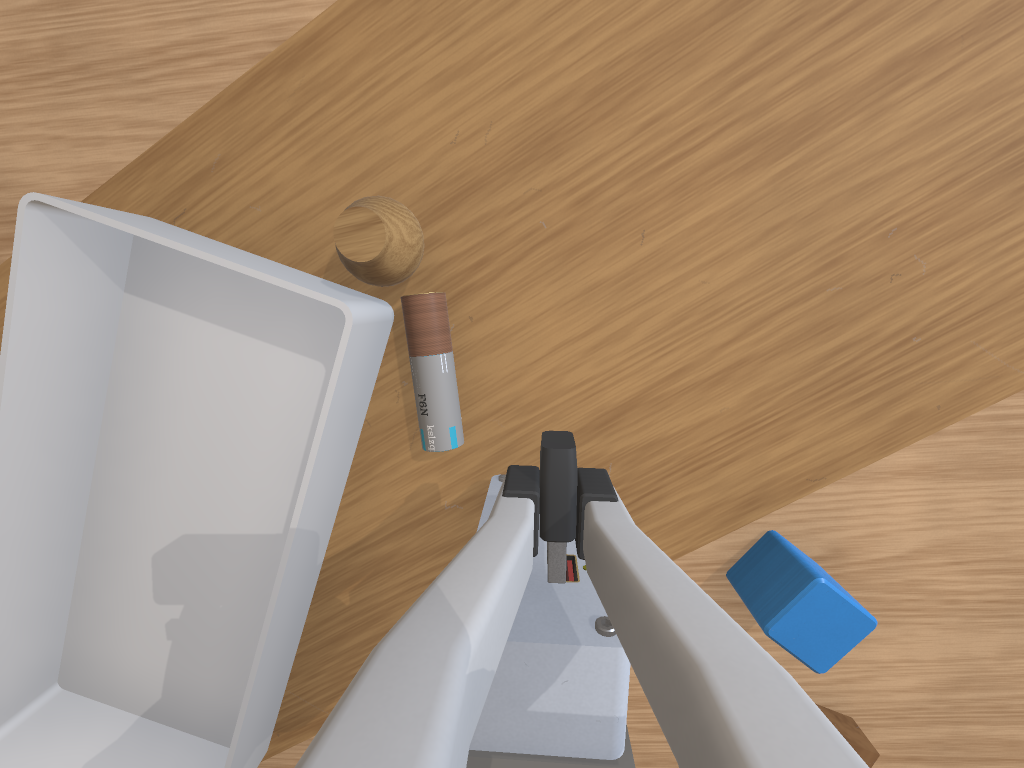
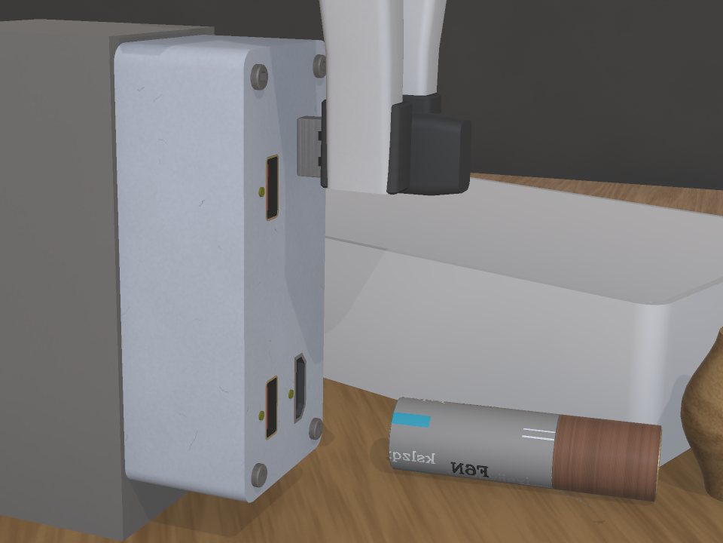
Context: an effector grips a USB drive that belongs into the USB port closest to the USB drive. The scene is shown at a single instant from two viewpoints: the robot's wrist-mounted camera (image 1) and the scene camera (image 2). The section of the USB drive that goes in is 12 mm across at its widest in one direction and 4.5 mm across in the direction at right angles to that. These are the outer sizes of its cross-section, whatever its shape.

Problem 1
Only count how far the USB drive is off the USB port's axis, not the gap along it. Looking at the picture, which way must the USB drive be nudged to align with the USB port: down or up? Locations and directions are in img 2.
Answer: Down
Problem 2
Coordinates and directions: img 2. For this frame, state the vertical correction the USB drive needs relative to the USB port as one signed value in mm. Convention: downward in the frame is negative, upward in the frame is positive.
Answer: -9.1 mm
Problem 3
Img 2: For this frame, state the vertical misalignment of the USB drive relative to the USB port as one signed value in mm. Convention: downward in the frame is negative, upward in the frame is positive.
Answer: +9.1 mm
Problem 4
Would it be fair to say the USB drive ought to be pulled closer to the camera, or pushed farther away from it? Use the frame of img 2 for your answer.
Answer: pulled
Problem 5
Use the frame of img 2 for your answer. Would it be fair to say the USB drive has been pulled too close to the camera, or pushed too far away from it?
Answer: pushed
